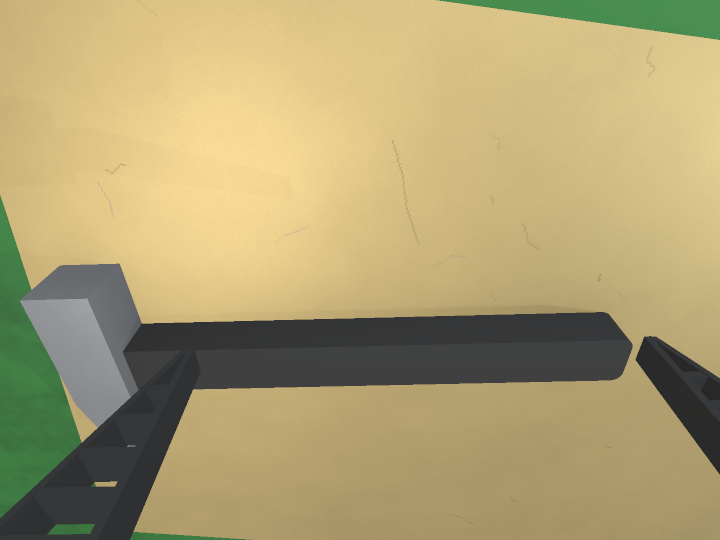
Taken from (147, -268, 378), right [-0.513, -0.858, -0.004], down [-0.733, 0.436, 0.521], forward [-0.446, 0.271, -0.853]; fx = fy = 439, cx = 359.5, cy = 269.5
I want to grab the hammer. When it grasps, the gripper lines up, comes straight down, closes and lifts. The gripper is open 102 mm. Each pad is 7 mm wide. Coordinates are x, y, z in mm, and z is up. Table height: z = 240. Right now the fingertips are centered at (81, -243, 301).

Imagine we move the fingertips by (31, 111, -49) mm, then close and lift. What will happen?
It's held firmly, and lifts cleanly.
